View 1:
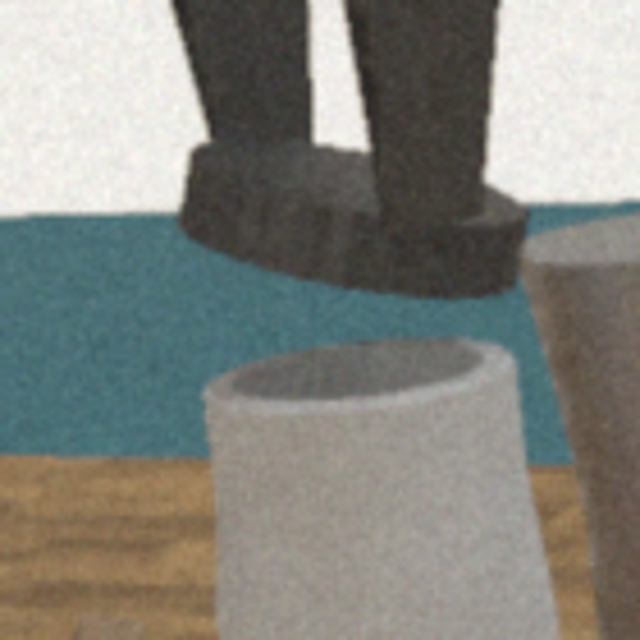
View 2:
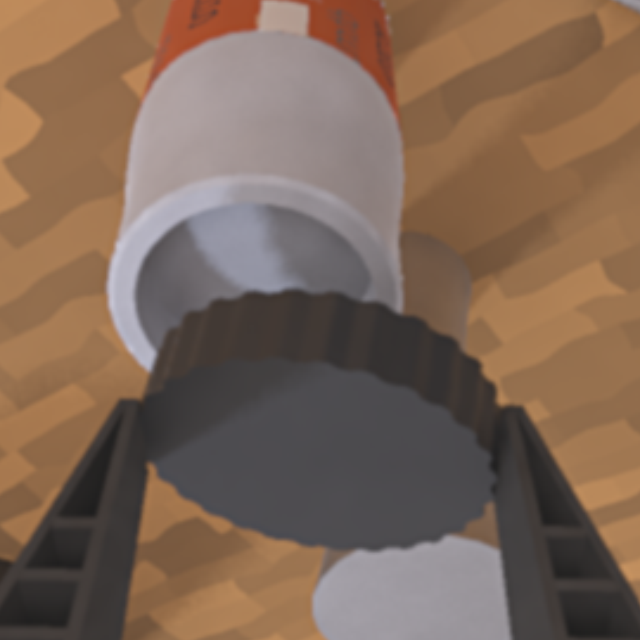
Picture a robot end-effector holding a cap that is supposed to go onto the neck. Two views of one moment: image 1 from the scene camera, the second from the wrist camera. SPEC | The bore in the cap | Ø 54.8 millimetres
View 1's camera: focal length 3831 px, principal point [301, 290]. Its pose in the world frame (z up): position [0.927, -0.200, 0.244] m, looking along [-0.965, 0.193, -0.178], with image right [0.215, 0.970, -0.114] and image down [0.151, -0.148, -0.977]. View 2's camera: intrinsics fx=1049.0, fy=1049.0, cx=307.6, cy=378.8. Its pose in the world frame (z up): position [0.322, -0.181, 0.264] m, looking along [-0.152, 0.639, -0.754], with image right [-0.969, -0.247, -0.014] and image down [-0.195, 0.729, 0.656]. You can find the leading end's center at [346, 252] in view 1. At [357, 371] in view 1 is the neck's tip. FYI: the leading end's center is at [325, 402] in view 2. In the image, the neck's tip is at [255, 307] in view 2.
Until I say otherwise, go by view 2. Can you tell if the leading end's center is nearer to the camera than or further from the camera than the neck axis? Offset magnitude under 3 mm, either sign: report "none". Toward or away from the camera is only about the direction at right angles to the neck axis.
further
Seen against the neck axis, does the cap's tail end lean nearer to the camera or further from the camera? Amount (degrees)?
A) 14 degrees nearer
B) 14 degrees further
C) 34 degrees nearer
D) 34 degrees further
B
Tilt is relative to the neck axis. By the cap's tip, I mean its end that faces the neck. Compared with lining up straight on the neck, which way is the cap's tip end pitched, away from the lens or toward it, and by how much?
Toward the lens, 14°
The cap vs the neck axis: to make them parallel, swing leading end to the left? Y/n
yes
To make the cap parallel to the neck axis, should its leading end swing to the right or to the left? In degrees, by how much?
left, 9 degrees
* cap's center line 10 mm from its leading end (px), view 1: [356, 196]
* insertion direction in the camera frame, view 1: [0.11, 0.98, 0.18]
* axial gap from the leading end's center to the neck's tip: 18 mm
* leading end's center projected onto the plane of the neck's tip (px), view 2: [325, 337]
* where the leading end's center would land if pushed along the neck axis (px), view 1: [357, 354]
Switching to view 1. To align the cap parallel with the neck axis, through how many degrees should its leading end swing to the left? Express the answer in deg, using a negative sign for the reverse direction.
-17
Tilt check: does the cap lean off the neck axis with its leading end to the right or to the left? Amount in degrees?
left, 17 degrees
